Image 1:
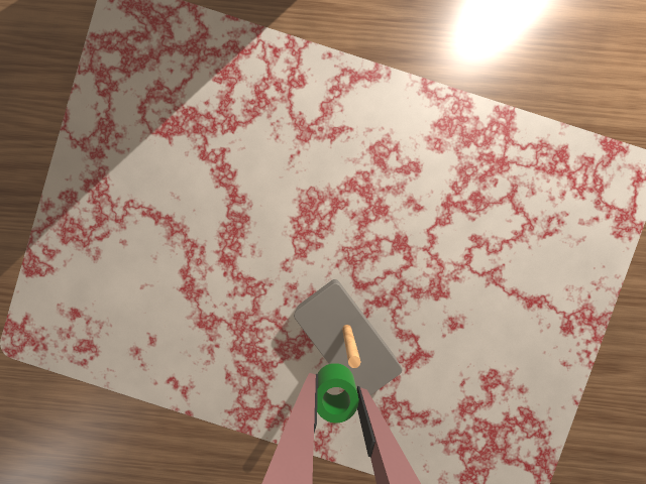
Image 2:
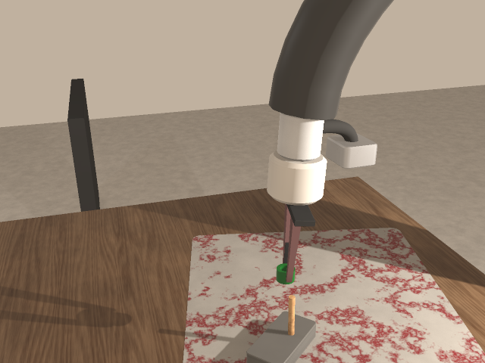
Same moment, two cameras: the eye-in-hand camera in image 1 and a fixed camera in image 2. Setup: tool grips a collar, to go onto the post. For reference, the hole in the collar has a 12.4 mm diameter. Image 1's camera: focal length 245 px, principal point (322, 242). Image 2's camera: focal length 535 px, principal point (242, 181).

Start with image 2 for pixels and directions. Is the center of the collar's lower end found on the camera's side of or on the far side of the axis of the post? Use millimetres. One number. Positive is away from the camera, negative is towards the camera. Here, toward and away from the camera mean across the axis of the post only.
10

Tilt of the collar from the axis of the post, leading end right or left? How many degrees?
1° left

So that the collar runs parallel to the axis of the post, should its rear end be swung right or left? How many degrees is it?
1° left
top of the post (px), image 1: (354, 362)
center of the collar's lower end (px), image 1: (334, 382)
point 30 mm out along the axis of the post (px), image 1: (362, 397)
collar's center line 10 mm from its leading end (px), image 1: (335, 395)
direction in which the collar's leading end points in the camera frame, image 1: [0.00, -0.01, 1.00]
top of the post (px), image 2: (291, 296)
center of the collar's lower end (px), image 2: (285, 279)
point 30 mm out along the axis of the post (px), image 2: (292, 273)
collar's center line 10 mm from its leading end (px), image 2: (285, 271)
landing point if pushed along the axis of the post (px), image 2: (285, 291)
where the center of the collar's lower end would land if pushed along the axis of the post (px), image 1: (333, 366)

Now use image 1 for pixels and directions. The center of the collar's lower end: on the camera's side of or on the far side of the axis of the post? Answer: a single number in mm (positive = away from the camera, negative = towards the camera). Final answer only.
1
